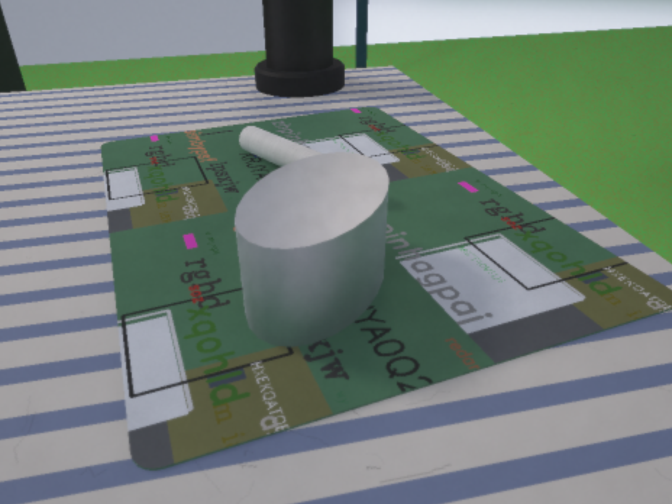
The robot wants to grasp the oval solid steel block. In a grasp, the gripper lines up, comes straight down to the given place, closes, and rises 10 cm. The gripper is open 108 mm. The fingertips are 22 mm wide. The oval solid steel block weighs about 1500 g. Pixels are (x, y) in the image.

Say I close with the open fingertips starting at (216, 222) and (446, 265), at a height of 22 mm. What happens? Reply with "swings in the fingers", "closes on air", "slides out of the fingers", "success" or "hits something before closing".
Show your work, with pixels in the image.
Way in: clear.
The fingers overlap it by 23 mm from their tips.
Width at the pads: 56 mm
Once gripped, the pads press on it head-on.
Weight: about 1500 g
Center of mass: (317, 238), 1 mm horizontally from the middle of where it's gripped
The pads can hold that.
Answer: success
